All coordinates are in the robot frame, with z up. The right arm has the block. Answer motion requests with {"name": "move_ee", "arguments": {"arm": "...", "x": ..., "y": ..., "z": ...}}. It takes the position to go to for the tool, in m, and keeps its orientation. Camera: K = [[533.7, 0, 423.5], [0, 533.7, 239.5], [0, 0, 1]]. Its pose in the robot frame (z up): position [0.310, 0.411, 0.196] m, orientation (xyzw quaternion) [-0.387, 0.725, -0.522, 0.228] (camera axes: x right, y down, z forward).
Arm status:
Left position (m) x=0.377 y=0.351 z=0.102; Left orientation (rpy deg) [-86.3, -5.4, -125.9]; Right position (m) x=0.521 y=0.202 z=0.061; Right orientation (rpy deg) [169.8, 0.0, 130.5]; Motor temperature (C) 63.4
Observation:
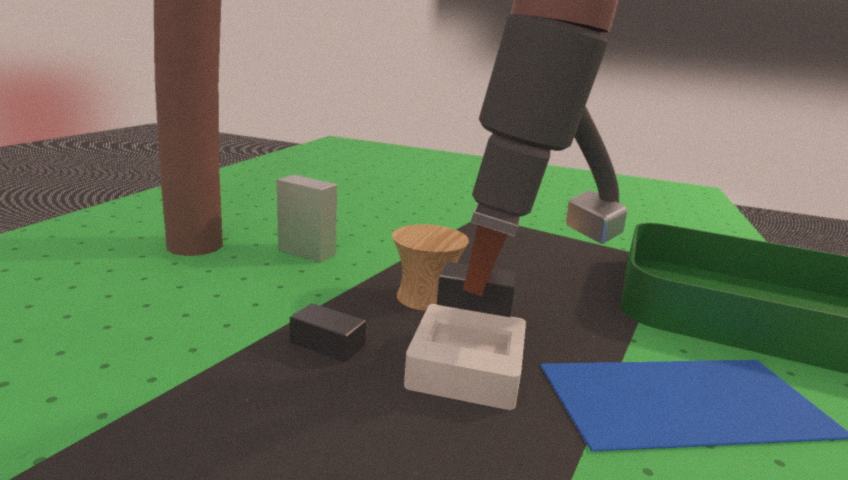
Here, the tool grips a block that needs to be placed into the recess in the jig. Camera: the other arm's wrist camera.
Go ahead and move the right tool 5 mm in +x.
{"name": "move_ee", "arguments": {"arm": "right", "x": 0.526, "y": 0.202, "z": 0.061}}

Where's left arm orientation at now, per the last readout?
[-86.3, -5.4, -125.9]

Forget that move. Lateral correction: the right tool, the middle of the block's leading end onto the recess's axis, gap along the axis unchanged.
{"name": "move_ee", "arguments": {"arm": "right", "x": 0.522, "y": 0.202, "z": 0.061}}
